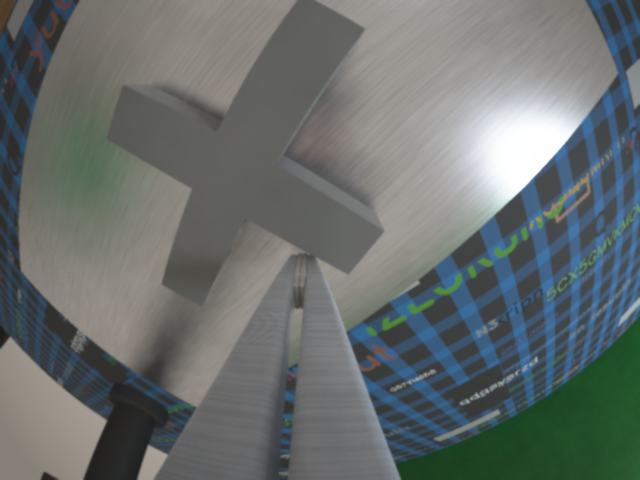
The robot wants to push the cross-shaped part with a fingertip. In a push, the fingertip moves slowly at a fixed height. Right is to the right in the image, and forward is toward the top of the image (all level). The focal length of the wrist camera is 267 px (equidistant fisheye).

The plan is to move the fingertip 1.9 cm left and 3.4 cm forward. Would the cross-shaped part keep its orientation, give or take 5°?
No

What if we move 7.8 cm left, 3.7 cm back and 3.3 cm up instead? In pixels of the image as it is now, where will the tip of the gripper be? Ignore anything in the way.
[163, 348]
